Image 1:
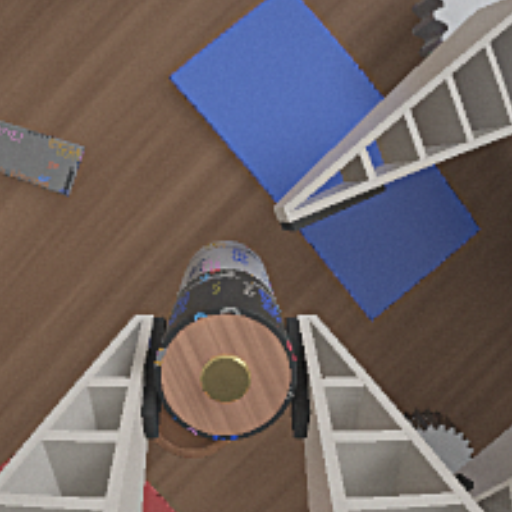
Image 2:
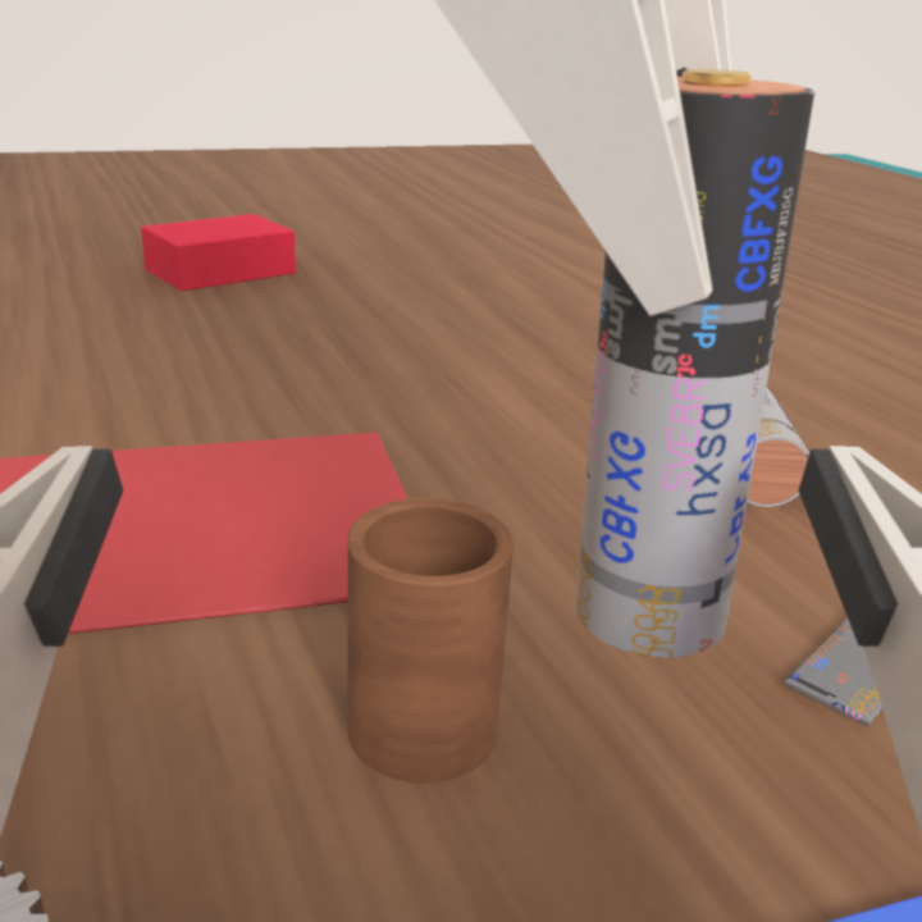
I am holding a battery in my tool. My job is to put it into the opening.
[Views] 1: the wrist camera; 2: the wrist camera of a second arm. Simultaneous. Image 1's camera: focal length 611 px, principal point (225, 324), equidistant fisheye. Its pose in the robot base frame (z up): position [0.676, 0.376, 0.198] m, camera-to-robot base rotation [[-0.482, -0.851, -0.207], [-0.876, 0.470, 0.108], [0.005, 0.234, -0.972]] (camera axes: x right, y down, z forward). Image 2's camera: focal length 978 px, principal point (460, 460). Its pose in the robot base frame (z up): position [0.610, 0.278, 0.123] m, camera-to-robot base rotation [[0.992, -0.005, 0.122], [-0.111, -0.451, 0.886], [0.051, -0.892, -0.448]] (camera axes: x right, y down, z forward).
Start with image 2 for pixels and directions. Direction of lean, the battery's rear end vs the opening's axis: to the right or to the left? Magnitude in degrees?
left, 2 deg

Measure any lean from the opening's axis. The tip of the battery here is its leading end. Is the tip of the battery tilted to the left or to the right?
The tip is tilted to the right.

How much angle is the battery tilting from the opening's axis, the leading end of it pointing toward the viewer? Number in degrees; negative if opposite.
1

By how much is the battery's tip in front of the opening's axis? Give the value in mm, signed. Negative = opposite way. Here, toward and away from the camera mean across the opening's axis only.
19

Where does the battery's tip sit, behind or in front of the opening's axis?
in front
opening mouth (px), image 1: (191, 415)
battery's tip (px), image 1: (225, 281)
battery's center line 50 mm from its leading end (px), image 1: (225, 337)
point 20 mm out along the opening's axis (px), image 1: (187, 445)
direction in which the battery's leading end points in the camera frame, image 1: [0.00, -0.27, 0.96]
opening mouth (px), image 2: (430, 536)
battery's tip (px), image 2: (650, 614)
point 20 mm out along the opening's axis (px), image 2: (435, 425)
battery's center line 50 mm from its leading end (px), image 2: (693, 263)
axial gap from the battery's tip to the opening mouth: 3 mm
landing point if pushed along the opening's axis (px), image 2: (647, 631)
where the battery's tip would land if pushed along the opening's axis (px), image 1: (225, 279)
